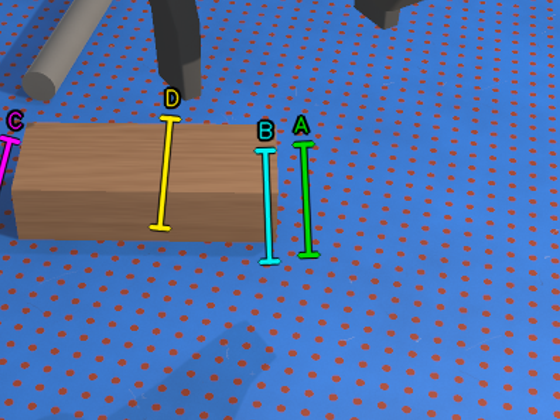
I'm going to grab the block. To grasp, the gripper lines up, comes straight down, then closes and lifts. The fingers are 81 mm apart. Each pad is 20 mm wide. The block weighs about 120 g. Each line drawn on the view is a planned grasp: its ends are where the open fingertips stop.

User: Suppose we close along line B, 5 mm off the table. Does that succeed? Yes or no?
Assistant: Yes
